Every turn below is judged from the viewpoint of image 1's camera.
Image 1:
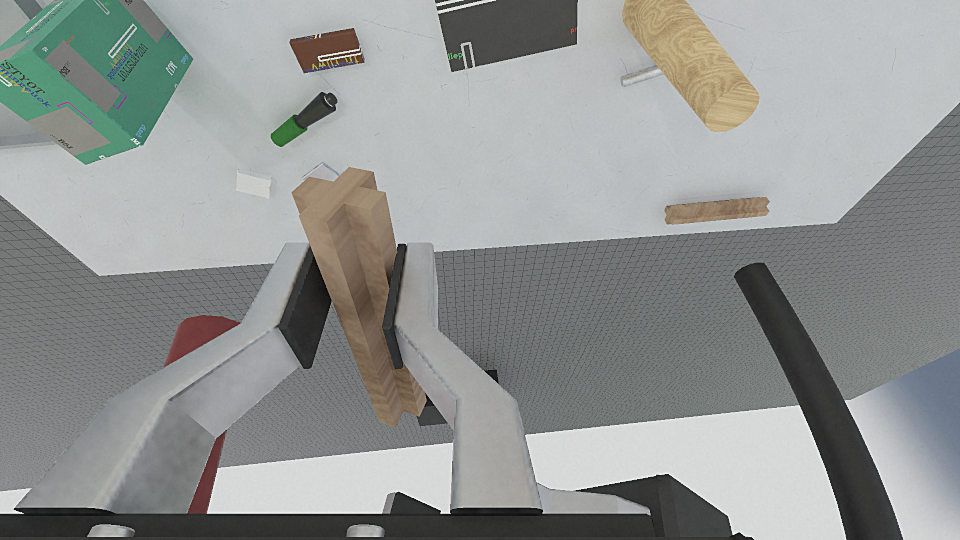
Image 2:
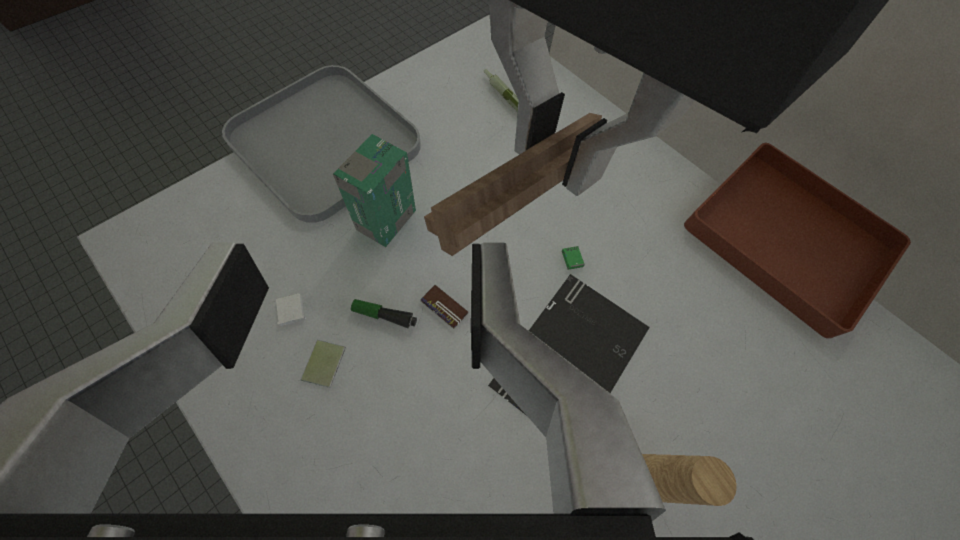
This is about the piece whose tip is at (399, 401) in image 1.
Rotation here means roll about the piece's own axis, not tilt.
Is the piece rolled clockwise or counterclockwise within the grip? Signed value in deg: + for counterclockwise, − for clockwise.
-19

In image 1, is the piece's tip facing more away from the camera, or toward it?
away
